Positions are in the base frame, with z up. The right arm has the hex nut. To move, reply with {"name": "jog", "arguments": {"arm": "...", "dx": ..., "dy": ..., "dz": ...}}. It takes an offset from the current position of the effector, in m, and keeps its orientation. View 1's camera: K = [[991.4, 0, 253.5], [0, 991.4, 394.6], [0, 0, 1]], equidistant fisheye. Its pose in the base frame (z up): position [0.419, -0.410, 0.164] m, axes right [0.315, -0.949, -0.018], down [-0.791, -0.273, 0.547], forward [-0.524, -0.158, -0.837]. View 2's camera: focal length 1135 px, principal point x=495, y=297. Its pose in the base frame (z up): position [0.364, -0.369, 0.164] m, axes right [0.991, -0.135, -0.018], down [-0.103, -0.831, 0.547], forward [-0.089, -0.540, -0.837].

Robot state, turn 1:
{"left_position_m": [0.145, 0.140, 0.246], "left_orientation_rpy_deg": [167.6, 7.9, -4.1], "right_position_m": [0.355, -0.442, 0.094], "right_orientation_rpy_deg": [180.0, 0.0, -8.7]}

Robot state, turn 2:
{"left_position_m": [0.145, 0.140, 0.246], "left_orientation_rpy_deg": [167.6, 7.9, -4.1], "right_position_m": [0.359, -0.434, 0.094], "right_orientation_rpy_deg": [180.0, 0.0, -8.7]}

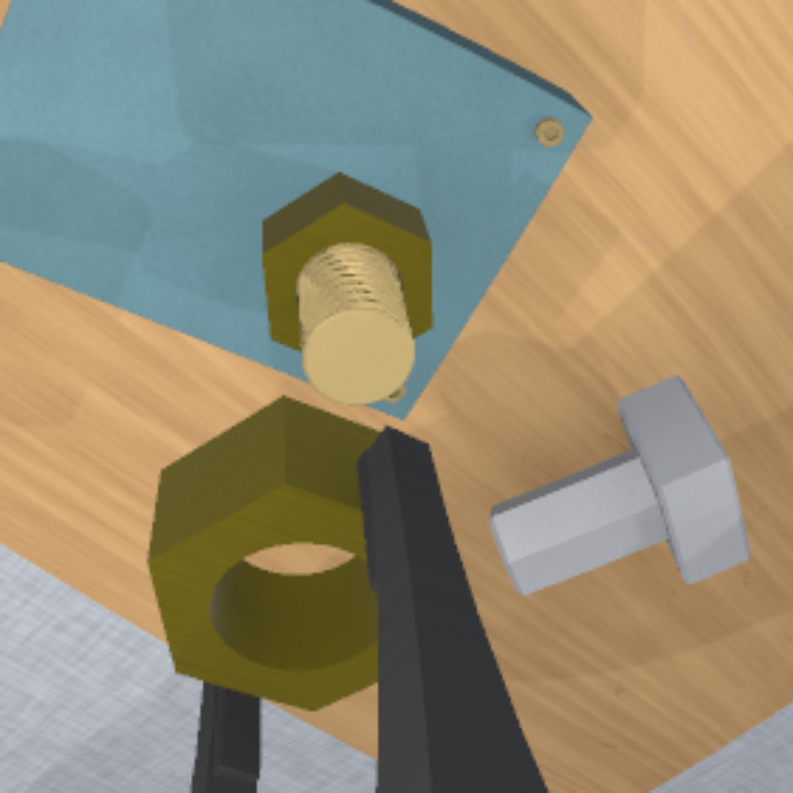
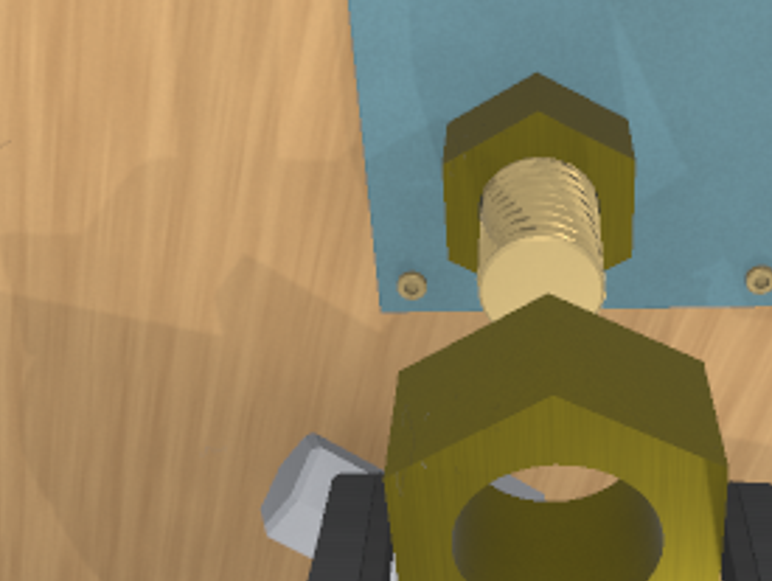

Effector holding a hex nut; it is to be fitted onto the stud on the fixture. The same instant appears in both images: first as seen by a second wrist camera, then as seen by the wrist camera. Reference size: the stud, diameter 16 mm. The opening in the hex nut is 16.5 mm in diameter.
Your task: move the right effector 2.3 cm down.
{"name": "jog", "arguments": {"arm": "right", "dx": 0.000, "dy": 0.000, "dz": -0.023}}
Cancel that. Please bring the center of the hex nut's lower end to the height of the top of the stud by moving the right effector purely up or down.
{"name": "jog", "arguments": {"arm": "right", "dx": 0.000, "dy": 0.000, "dz": -0.038}}
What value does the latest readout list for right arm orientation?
[180.0, 0.0, -8.7]
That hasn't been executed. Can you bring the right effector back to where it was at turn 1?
{"name": "jog", "arguments": {"arm": "right", "dx": -0.004, "dy": -0.008, "dz": 0.000}}
